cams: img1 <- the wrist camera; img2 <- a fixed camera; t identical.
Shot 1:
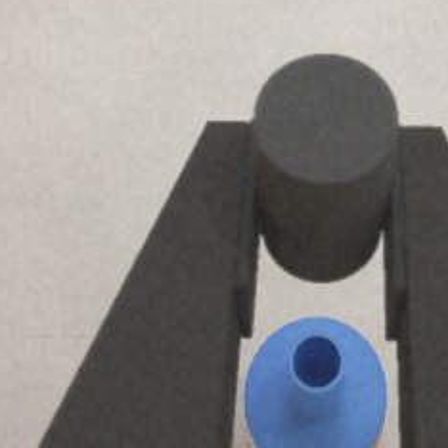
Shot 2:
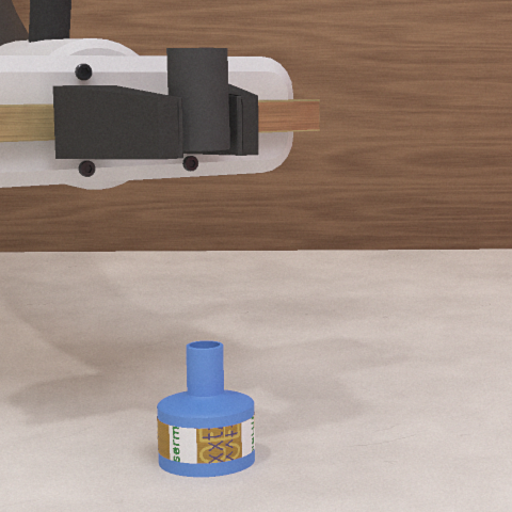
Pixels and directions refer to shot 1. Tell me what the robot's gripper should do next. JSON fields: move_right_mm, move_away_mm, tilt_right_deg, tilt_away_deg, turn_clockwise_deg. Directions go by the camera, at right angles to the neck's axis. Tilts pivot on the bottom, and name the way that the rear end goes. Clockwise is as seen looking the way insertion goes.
{"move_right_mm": -0.1, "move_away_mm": -0.1, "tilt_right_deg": 0, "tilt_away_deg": 0, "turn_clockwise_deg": 0}
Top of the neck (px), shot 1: (316, 361)
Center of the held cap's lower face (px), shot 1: (321, 221)
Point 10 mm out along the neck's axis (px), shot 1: (317, 341)
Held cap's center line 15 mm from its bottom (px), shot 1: (324, 168)
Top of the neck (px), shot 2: (204, 344)
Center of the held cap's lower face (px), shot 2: (200, 149)
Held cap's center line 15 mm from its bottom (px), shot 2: (198, 94)
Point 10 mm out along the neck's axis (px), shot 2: (203, 310)
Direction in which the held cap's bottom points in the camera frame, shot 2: [0.01, 0.99, 0.16]
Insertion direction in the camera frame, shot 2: [0.00, 0.99, 0.16]
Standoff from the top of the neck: 55.6 mm
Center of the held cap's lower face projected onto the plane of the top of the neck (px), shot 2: (204, 344)
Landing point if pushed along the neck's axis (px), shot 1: (317, 361)
